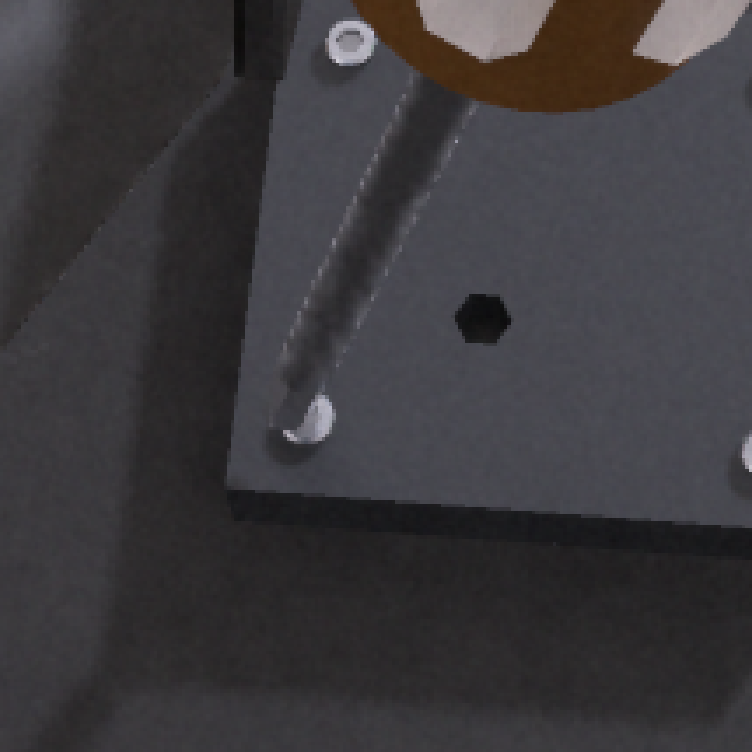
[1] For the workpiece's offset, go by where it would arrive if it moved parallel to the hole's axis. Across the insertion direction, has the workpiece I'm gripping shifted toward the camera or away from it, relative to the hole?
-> It has shifted toward the camera.
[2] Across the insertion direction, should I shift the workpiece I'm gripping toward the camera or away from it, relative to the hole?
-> I should shift it away from the camera.
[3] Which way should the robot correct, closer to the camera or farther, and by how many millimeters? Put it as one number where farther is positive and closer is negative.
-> +6.3 mm
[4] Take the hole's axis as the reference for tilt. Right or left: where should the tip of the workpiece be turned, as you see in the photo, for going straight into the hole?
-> right
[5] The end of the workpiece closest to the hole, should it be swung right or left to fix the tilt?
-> It should be swung right.
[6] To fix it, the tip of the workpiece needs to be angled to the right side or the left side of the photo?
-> It needs to be angled to the right side.
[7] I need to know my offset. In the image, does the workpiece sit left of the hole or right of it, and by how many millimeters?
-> Left of it, 15.3 mm
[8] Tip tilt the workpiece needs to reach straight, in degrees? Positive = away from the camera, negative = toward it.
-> -2°
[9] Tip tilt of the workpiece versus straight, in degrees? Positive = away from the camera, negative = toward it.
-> +2°
